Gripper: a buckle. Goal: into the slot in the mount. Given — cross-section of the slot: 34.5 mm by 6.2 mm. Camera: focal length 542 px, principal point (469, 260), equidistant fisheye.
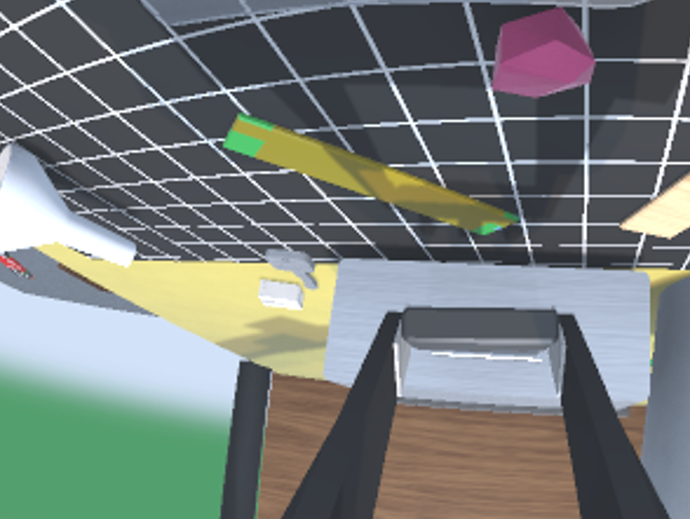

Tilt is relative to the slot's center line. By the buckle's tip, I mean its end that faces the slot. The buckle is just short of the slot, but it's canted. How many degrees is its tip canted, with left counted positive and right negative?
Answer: +5°

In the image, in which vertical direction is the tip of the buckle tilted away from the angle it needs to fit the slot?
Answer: Up

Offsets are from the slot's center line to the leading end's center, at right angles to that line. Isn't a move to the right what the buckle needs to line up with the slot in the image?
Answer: Yes

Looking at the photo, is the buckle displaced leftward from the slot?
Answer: Yes

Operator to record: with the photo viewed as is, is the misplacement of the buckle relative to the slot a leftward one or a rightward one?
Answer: Leftward

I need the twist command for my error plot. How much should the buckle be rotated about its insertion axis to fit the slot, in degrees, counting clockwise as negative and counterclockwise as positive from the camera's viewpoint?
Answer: -3°

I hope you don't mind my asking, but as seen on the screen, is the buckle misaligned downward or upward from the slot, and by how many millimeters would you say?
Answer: Downward, 2 mm
